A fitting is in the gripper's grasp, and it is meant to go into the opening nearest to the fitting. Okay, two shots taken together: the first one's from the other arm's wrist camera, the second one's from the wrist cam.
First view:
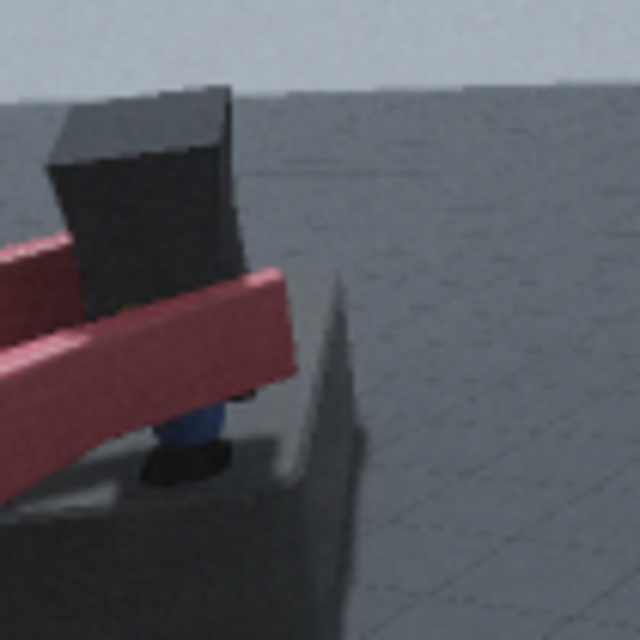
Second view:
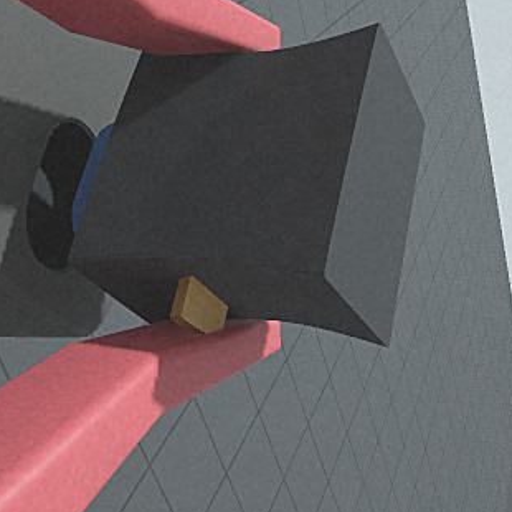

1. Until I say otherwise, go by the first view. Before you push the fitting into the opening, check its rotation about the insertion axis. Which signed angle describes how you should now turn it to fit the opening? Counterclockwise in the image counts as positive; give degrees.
-3°
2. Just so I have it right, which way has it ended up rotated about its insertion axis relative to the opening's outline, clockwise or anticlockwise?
Anticlockwise
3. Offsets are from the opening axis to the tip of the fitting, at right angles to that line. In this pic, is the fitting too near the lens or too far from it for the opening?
Too far
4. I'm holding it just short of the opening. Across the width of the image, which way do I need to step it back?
To the left.
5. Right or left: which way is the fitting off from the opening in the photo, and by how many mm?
Right, 1.5 mm
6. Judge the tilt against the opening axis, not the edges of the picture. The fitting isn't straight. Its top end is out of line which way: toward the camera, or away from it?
toward
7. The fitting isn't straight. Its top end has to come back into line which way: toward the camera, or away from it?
away
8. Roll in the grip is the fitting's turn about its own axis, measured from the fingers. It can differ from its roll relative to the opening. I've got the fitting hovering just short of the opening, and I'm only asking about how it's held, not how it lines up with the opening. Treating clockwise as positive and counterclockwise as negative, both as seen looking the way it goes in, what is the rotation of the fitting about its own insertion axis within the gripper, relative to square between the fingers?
29°
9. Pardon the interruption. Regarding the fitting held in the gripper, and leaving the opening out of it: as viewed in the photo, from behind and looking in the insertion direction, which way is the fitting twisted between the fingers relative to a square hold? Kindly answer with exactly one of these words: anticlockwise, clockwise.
clockwise
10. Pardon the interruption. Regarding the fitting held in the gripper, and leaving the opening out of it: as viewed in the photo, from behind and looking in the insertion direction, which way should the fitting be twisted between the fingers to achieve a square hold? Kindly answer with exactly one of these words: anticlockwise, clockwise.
anticlockwise
